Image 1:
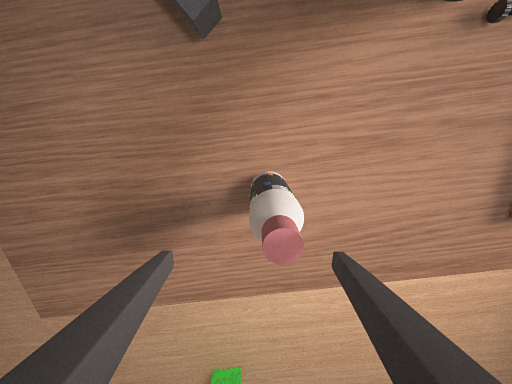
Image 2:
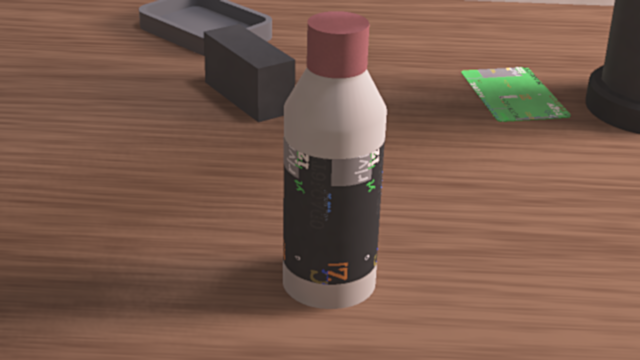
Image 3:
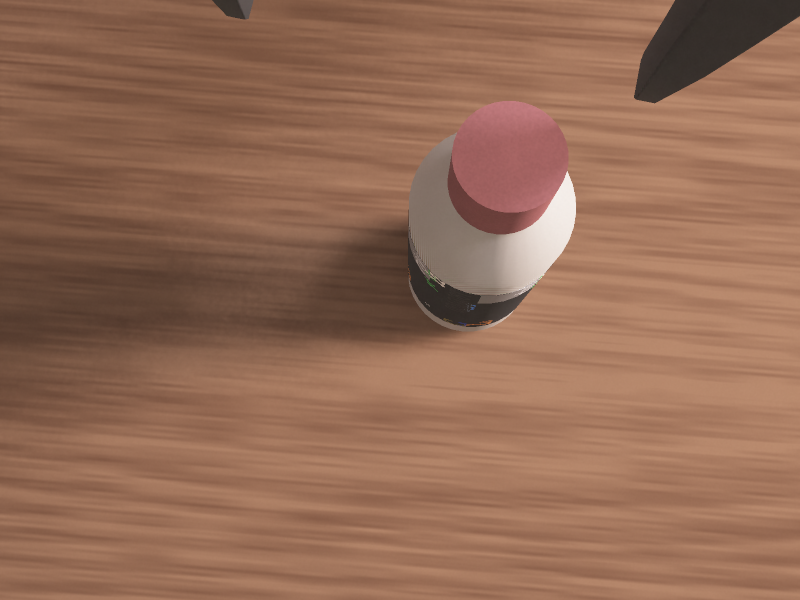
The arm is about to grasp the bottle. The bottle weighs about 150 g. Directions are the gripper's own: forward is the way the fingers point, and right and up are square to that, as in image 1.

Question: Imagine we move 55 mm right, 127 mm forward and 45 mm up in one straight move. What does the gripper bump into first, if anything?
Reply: Nothing

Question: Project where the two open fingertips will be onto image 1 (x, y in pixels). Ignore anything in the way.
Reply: (267, 148) and (344, 149)

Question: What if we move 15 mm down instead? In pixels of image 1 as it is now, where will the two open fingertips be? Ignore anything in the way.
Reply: (176, 281) and (329, 282)

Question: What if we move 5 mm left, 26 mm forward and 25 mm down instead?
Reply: (184, 266) and (305, 267)

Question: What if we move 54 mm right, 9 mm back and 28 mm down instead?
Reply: (278, 315) and (435, 316)

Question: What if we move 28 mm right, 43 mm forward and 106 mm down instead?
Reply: (237, 332) and (330, 332)
